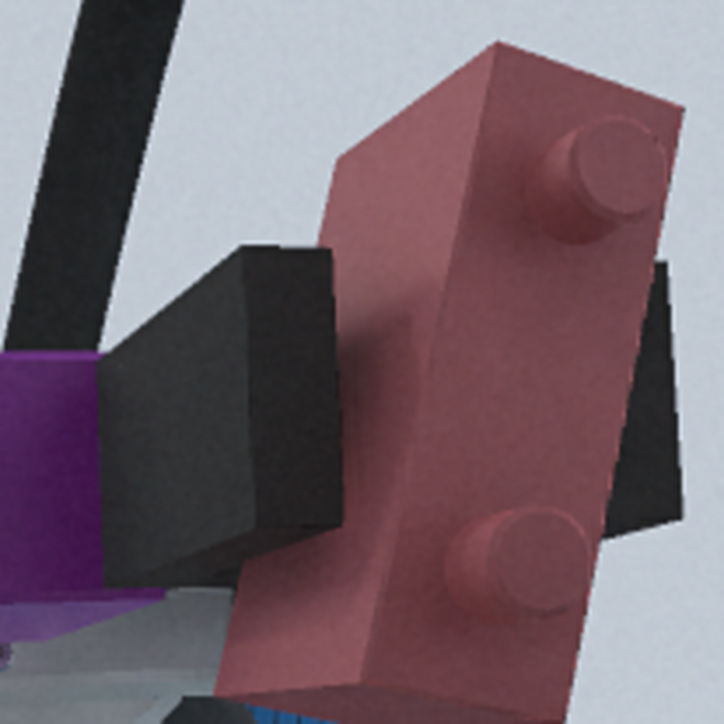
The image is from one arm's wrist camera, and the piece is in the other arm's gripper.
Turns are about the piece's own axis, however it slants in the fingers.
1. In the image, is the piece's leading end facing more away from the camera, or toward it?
Toward
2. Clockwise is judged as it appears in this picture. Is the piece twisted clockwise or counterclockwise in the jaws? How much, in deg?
Clockwise, 15°
